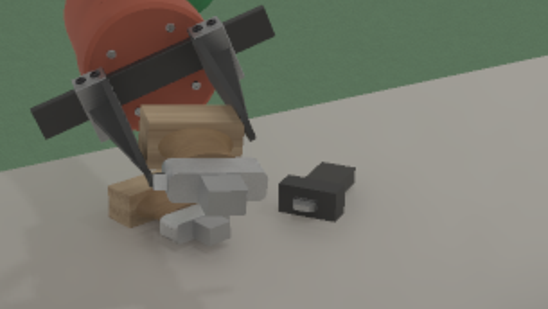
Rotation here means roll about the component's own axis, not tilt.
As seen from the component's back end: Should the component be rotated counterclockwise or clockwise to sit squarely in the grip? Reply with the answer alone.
clockwise
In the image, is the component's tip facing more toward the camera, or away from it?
toward
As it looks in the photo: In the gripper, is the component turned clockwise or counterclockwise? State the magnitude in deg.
27° clockwise
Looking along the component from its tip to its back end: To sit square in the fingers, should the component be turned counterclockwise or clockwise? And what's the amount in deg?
27° counterclockwise
